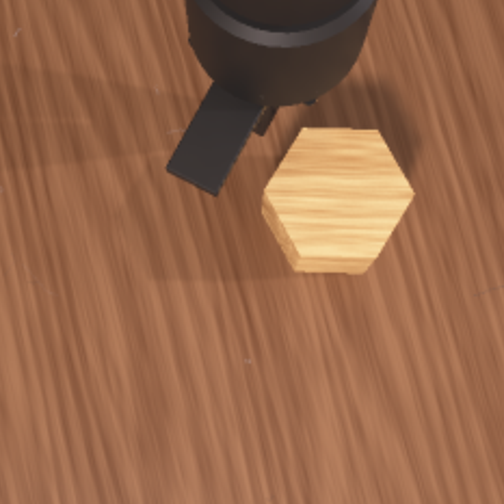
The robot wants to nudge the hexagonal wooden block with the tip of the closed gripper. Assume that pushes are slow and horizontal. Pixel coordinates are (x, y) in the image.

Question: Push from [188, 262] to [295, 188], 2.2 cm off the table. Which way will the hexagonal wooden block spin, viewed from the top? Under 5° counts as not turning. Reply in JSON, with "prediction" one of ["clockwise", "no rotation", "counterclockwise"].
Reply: {"prediction": "clockwise"}
